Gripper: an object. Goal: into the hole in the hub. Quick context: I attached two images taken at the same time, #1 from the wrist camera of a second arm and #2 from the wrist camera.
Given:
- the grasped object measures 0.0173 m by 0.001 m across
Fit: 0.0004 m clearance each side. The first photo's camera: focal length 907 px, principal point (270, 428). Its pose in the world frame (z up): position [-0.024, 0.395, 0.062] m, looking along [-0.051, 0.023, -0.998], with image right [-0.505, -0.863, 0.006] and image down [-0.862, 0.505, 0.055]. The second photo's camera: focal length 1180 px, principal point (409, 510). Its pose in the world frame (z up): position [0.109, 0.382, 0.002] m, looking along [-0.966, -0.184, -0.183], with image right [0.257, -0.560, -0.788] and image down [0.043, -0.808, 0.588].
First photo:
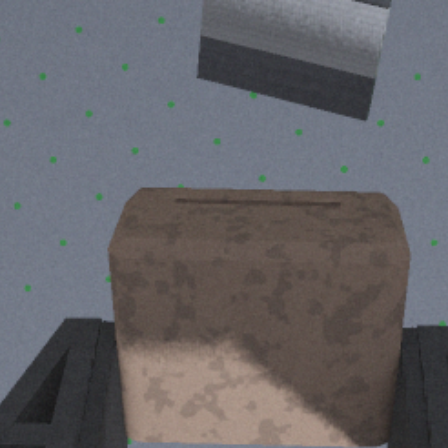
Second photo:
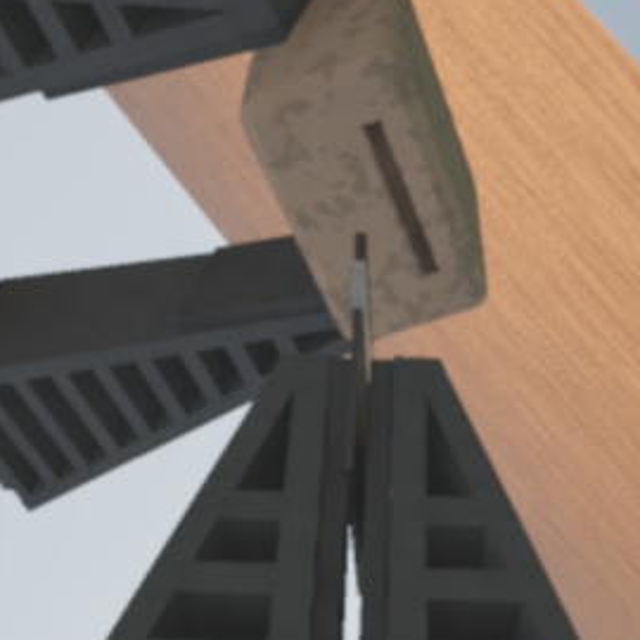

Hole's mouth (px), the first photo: (258, 200)
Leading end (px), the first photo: (281, 97)
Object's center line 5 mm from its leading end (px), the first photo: (288, 44)
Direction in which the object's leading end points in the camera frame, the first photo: [-0.13, 0.77, 0.62]
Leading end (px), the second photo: (365, 304)
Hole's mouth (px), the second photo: (403, 203)
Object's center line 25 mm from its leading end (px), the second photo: (356, 510)
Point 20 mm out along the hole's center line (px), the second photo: (406, 319)
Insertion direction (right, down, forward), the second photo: [-0.02, -0.70, 0.72]
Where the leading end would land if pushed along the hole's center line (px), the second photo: (366, 236)
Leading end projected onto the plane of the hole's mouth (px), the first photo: (278, 218)

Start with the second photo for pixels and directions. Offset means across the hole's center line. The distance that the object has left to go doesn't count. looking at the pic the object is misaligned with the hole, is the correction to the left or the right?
to the right

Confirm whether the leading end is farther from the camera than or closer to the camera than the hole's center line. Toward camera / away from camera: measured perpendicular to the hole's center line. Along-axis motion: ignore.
Farther

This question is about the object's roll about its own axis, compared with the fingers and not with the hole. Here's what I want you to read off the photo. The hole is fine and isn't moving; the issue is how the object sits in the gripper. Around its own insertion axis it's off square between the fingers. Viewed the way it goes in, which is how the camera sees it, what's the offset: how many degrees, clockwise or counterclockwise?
3.4 degrees counterclockwise

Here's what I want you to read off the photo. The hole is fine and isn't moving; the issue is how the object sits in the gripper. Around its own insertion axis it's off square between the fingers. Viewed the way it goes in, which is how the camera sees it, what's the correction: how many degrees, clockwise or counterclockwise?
3.4 degrees clockwise

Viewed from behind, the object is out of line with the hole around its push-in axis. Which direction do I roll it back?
Counterclockwise

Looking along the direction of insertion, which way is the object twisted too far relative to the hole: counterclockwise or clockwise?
clockwise

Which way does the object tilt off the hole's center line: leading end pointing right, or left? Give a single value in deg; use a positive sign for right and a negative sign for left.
1.5

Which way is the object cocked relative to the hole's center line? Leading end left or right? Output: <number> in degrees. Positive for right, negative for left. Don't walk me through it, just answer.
1.5

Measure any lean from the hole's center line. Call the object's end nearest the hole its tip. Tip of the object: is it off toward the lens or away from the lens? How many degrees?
Toward the lens, 7.6°

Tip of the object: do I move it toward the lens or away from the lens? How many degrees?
Away from the lens, 7.6°
